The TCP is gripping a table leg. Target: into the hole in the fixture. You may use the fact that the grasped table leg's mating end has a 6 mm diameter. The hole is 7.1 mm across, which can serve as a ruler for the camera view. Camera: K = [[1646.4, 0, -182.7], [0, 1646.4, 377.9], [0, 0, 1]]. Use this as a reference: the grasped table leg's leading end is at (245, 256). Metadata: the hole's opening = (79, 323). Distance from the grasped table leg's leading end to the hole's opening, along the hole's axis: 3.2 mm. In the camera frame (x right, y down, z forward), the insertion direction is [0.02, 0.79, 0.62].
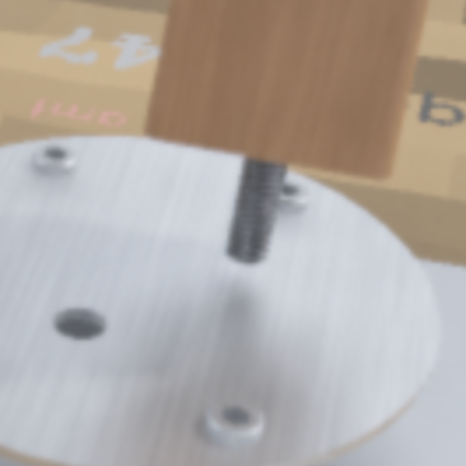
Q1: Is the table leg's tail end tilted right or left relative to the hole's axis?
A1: Right
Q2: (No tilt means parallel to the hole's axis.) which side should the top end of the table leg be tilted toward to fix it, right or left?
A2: left
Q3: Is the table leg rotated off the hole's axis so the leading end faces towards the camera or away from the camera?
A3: Towards
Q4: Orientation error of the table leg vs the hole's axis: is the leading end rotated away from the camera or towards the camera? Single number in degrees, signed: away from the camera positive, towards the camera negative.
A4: -6
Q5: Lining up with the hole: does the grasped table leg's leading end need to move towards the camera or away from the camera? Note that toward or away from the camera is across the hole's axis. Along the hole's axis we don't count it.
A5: Towards
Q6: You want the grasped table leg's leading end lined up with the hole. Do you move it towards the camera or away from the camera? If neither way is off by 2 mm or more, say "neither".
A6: Towards
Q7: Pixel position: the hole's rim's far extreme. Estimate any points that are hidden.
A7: (82, 308)
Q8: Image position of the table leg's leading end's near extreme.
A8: (245, 266)
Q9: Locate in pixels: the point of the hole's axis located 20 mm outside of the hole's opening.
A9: (93, 191)
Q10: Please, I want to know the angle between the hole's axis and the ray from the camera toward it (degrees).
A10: 54°
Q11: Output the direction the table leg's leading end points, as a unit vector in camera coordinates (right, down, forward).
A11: [-0.05, 0.84, 0.53]
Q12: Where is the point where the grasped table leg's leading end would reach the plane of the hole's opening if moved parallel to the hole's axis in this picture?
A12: (242, 276)
